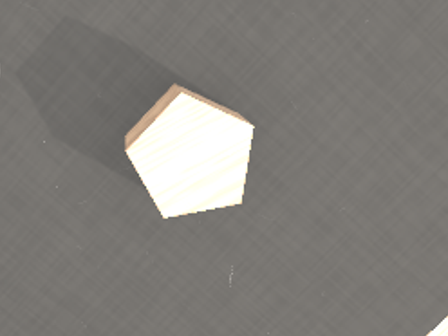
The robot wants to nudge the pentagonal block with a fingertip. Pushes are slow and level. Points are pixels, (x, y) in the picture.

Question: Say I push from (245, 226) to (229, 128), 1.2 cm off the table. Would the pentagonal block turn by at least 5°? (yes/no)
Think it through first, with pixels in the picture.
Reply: In the picture, it goes mostly up.
The center of mass is at (188, 150).
The push's line passes right of the center of mass.
Pushing up, right of the center of mass, turns it counterclockwise.
Answer: yes
